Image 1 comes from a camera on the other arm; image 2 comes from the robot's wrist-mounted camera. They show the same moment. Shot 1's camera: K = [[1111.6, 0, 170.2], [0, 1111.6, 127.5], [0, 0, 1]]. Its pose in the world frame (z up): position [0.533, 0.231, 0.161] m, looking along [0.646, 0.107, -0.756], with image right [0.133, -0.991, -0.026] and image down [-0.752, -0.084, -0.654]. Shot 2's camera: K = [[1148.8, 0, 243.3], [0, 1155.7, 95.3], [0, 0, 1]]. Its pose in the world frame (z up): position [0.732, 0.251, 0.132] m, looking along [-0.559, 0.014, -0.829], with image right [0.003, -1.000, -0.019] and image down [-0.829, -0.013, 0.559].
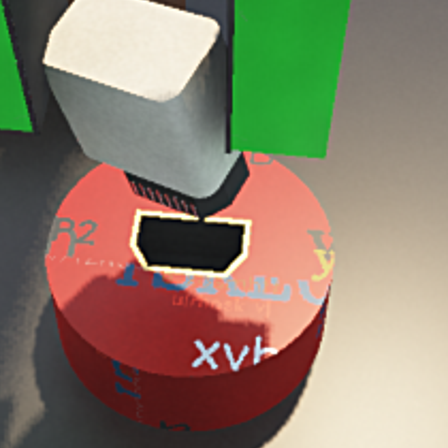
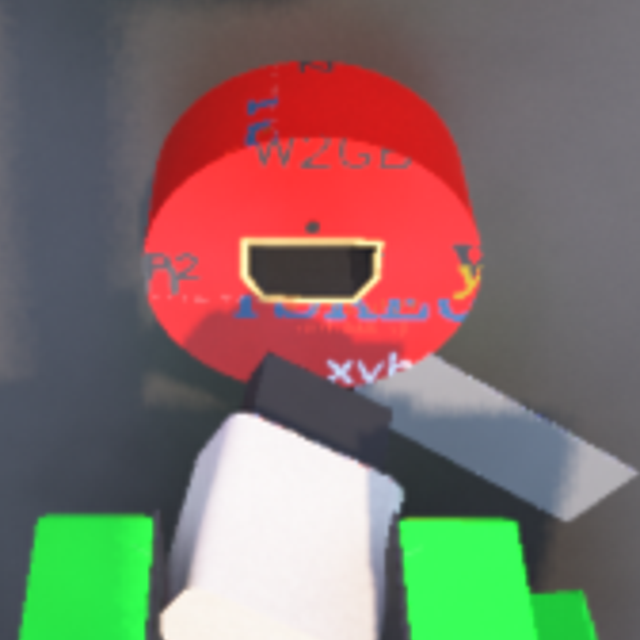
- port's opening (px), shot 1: [189, 244]
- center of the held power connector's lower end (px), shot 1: [184, 182]
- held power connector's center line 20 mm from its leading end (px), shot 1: [148, 94]
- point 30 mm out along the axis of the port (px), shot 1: [186, 114]
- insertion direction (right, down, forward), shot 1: [0.03, 0.65, 0.76]
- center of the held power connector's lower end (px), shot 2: [314, 398]
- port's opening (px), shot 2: [310, 271]
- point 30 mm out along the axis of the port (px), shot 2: [318, 462]
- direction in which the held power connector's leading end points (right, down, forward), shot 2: [0.22, -0.61, 0.76]
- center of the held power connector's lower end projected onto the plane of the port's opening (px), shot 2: [309, 286]
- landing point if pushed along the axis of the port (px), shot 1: [186, 259]
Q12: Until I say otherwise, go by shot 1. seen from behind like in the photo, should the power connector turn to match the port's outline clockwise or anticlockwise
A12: anticlockwise
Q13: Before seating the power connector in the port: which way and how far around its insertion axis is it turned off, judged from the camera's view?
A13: clockwise 24.0°
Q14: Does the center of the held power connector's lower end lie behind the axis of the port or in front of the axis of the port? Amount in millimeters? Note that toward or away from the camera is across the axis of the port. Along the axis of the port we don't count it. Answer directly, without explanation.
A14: 2.7 mm in front
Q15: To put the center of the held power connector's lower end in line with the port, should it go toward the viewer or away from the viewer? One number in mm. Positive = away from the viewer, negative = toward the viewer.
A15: 2.7
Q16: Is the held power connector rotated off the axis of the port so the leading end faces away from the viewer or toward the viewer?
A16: away
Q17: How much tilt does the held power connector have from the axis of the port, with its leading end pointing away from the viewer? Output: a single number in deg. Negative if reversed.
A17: 3.3
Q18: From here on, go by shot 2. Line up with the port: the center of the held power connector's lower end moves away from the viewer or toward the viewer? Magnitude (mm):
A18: 2.7 mm toward
